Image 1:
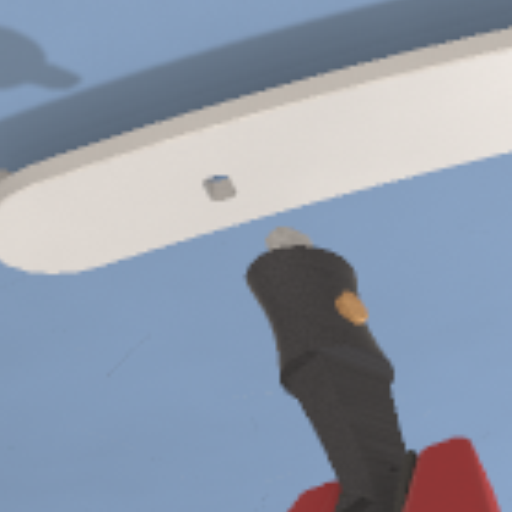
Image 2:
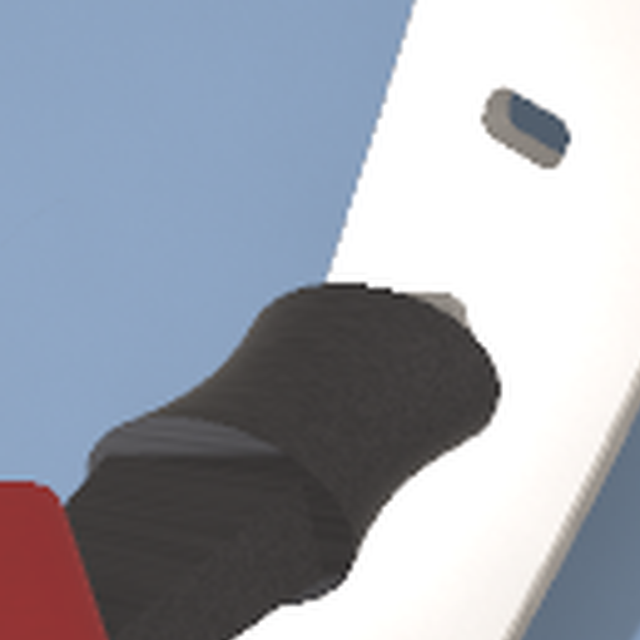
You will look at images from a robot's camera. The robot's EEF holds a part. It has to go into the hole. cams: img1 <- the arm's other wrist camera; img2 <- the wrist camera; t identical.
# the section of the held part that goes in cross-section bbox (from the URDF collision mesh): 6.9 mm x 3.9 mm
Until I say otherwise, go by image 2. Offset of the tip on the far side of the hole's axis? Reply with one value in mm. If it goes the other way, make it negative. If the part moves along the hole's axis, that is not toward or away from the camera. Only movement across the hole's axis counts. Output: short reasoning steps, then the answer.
Image 2: tip at x=425, y=316, hole at x=525, y=128
Image 1: tip at x=287, y=238, hole at x=219, y=188
Let g be the gap along the axis, d the offset away from image 2's camera, and s the offset downward in image 2
s ≈ 8.7 mm
In image 2 it looks 10.4 mm out along the axis: 0.52 g + 0.85 d - 0.06 s = 10.4
In image 1 it looks 8.6 mm out along the axis: 0.84 g + 0.26 d - 0.47 s = 8.6
Solving: g = 13.7 mm, d = 4.5 mm
Answer: 4.5

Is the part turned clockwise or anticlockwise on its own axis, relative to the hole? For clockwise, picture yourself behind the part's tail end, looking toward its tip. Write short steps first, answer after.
Across its tip, its midline runs from x=418, y=289 to x=430, y=343
Matched to the hole, that would run from x=432, y=293 to x=417, y=339
So it's rolled about 29° anticlockwise
Answer: anticlockwise

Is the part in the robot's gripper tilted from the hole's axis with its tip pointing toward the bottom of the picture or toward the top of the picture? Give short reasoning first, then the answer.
Tip at x=425, y=316
30 mm back along its center line: x=143, y=575
If it were straight, that would be at x=100, y=478
The difference has a component of 106.9 px toward the bottom of the picture
At about 19.25 px/mm, that's 106.9 / 19.25 = 5.6 mm
Its tail end leans asin(5.6 / 30) = 11° that way, so its tip points toward the top of the picture
Answer: up

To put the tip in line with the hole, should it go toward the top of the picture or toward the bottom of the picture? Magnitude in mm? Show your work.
Tip at x=425, y=316, hole at x=525, y=128
Gap along the axis ≈ 13.8 mm
Pushed straight in, it lands at x=528, y=262
Its miss has a component of 123.8 px toward the bottom of the picture
Scale that way ≈ 14.23 px/mm
Offset = 123.8 / 14.23 = 8.7 mm
Answer: up, 8.7 mm
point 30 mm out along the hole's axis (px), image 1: x=252, y=370
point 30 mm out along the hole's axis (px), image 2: x=259, y=230
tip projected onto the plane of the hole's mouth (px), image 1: x=271, y=157

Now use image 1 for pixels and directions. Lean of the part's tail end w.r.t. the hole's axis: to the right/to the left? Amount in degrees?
right, 6°

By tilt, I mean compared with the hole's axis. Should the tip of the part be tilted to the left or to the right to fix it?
The tip should be tilted to the right.

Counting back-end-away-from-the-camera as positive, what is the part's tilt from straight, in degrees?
-9 degrees

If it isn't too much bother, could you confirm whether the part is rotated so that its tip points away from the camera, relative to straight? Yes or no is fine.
Yes
